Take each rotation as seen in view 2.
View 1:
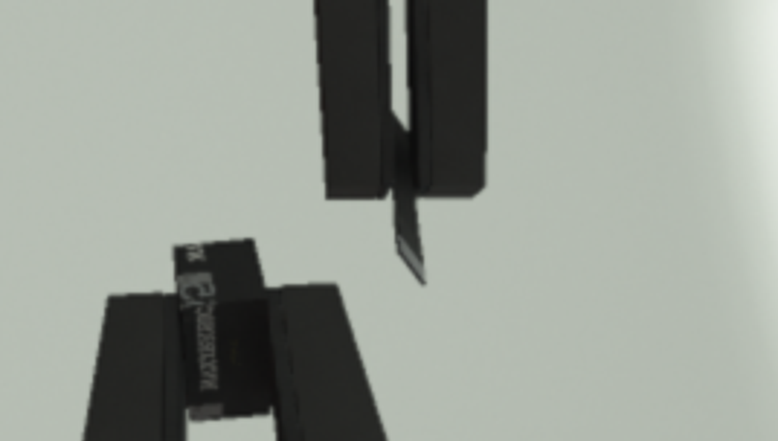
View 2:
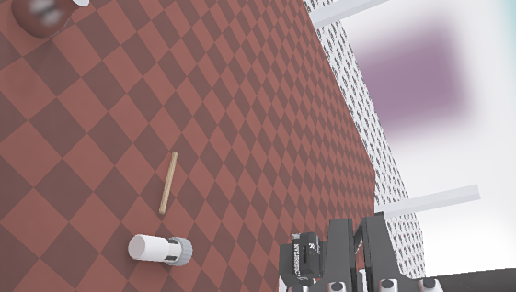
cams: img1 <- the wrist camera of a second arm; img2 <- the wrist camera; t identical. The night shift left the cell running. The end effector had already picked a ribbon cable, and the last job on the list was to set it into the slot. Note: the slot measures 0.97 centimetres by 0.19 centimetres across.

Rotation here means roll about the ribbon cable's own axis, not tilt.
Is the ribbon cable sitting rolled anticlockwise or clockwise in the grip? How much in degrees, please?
clockwise, 31 deg
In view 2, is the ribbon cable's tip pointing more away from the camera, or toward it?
away
